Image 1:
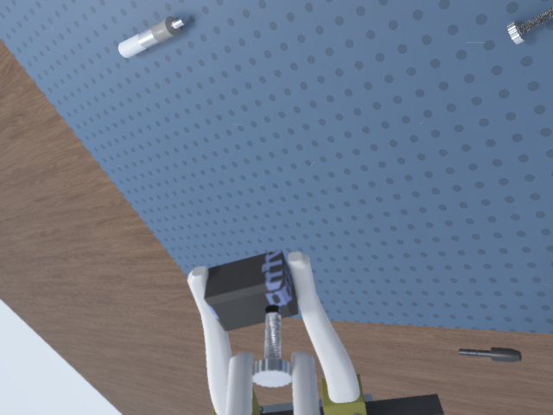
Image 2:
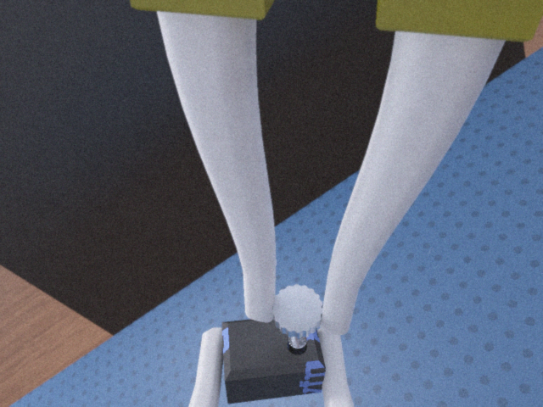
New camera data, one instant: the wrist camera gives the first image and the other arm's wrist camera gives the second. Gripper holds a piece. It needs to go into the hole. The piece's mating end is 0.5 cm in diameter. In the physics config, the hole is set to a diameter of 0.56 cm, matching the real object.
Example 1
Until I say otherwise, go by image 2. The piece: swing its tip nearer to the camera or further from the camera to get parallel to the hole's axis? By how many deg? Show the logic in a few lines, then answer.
If it were straight, the piece would be seen about 30° from end-on
It's seen about 20° from end-on
Its rear end leans 30 - 20 = 10° nearer to the camera, so its tip points further from the camera
Answer: 10° nearer
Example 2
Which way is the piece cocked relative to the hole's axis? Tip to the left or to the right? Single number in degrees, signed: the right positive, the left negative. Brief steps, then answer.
Tip at x=297, y=339
20 mm back along its center line: x=297, y=308
If it were straight, that would be at x=301, y=296
The difference has a component of 3.3 px to the left
At about 4.25 px/mm, that's 3.3 / 4.25 = 0.8 mm
Its rear end leans asin(0.8 / 20) = 2° that way, so its tip points to the right
Answer: 2
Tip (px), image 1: x=273, y=316
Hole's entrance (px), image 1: x=273, y=310
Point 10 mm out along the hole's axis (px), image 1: x=273, y=335
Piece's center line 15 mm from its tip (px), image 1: x=272, y=360
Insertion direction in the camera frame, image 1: [-0.02, -0.59, 0.80]
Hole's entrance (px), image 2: x=297, y=345
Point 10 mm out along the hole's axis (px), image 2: x=299, y=325
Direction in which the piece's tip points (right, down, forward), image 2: [0.05, 0.61, 0.79]
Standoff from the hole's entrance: 2.6 mm
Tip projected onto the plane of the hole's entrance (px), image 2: x=297, y=344
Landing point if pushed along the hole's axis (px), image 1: x=273, y=309
